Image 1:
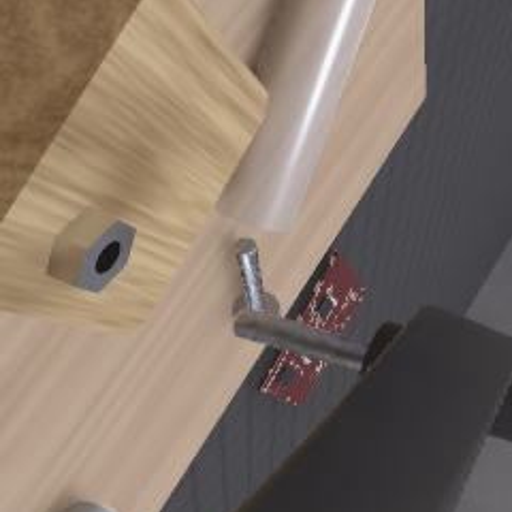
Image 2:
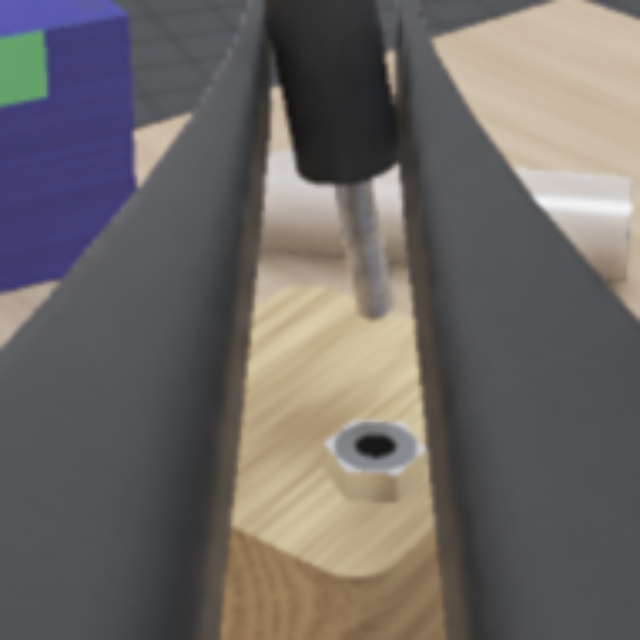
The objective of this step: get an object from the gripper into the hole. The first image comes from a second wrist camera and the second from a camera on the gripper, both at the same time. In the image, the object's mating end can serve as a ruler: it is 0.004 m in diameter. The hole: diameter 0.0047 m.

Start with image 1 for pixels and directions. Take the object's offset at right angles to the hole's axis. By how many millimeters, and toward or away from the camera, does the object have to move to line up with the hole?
1 mm away from the camera.
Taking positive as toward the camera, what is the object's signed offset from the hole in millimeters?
+1 mm
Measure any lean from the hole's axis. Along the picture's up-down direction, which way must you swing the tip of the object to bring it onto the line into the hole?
Upward
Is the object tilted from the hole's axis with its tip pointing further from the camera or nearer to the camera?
Further
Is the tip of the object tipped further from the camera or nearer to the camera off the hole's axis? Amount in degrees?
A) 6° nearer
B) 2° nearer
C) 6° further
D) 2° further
C
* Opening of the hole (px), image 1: (107, 257)
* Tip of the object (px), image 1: (238, 320)
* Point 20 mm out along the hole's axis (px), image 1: (263, 322)
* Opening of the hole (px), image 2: (375, 446)
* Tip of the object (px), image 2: (376, 313)
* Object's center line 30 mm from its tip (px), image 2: (329, 52)
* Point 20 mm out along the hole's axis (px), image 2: (377, 285)
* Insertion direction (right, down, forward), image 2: [0.00, 0.93, 0.36]
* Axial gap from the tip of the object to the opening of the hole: 18 mm
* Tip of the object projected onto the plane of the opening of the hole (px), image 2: (374, 455)
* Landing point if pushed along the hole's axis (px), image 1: (98, 262)
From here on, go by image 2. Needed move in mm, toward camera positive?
-2 mm
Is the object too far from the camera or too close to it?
Too close to the camera, by 2 mm.
